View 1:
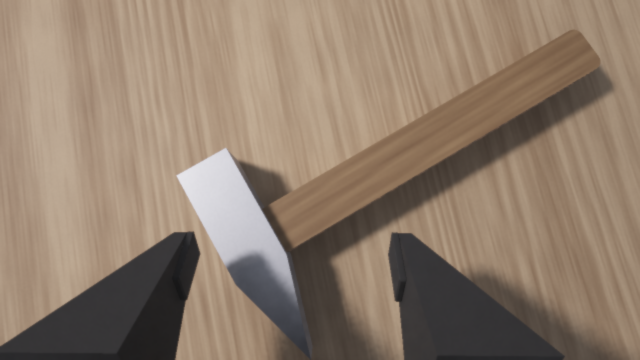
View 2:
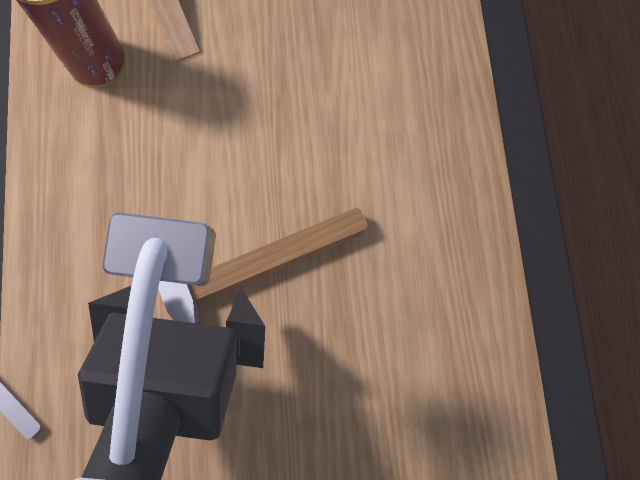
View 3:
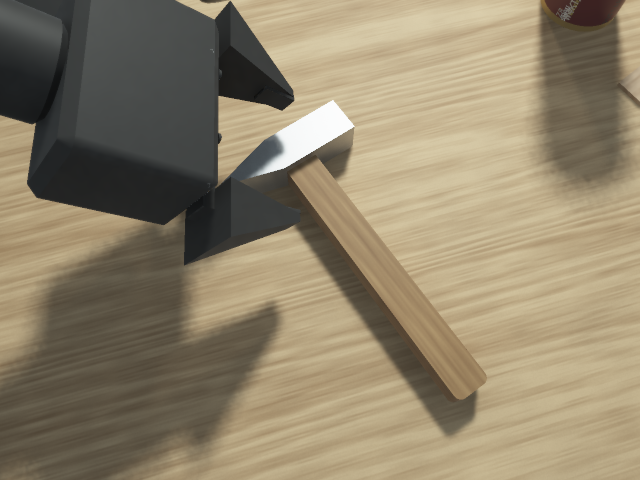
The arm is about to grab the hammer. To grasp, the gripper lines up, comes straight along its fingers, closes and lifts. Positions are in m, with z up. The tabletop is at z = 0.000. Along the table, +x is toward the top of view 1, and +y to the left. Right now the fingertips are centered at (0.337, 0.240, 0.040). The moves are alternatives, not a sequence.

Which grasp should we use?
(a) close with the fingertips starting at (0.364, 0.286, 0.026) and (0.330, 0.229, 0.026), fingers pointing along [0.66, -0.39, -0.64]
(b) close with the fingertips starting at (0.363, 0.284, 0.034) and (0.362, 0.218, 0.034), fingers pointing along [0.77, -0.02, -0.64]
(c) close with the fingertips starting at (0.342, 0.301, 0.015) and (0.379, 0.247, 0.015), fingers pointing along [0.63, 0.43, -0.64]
(c)
